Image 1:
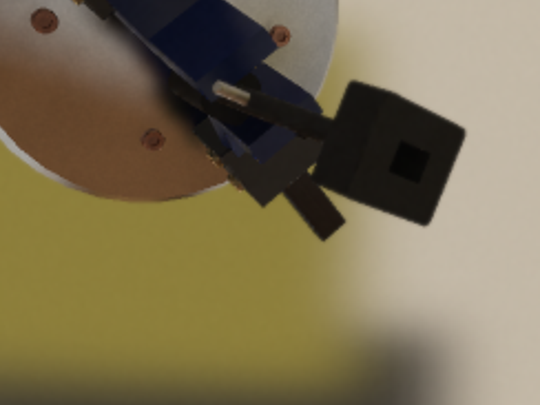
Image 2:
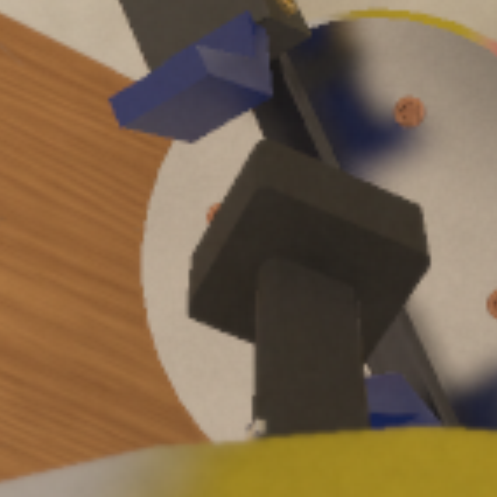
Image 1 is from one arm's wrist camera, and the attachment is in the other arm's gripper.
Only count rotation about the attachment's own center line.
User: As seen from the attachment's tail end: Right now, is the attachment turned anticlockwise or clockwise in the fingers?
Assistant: clockwise

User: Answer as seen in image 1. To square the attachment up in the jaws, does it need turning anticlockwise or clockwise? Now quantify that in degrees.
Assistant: clockwise, 26°

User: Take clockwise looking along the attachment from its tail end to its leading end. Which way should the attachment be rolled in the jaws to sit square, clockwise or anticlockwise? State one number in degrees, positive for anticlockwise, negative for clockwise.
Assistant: +26

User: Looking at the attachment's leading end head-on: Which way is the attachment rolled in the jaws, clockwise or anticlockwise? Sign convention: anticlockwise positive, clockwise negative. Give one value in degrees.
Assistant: +26
